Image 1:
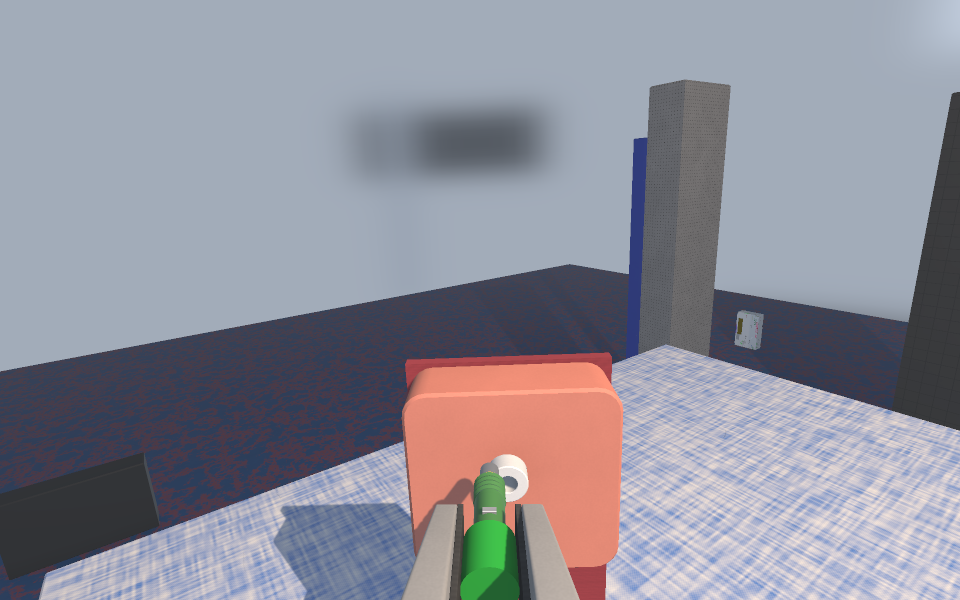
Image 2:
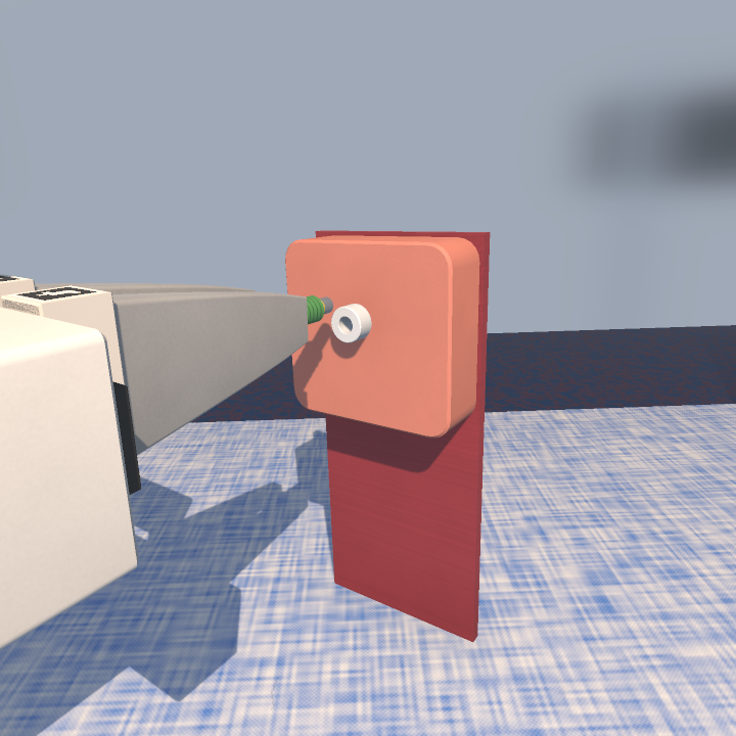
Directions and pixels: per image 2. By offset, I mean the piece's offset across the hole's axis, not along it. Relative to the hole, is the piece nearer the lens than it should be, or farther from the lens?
Farther
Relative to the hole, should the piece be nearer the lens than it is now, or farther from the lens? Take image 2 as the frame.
Nearer
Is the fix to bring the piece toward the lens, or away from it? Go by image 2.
Toward the lens, 3.7 mm.
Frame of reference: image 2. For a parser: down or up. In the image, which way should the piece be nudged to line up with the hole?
down
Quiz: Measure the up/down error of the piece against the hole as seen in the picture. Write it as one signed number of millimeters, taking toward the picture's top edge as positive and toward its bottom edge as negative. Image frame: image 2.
+10.4 mm
